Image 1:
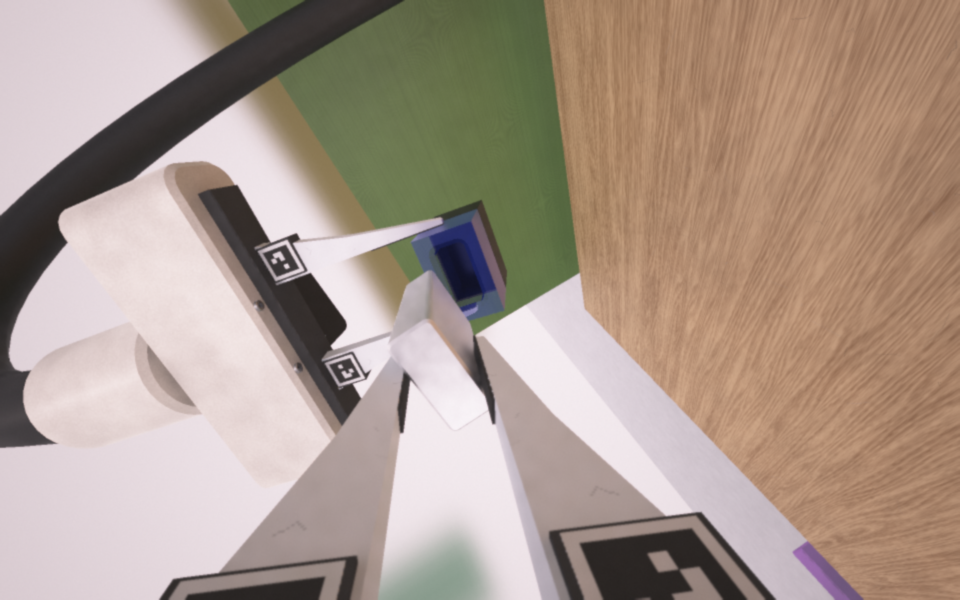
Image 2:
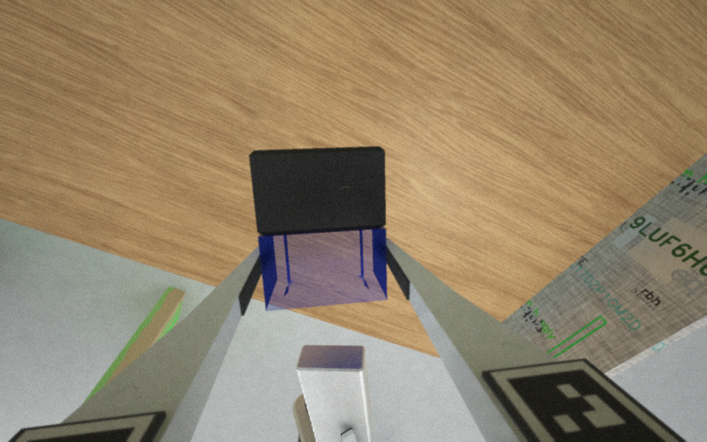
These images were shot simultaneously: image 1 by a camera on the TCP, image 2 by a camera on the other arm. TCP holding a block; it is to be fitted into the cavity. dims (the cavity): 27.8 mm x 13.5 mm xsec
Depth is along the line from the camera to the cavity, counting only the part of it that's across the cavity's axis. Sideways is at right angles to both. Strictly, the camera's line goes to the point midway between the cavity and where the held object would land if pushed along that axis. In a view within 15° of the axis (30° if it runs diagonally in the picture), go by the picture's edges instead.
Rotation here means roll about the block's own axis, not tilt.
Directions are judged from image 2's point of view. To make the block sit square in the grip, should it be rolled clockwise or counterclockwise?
counterclockwise
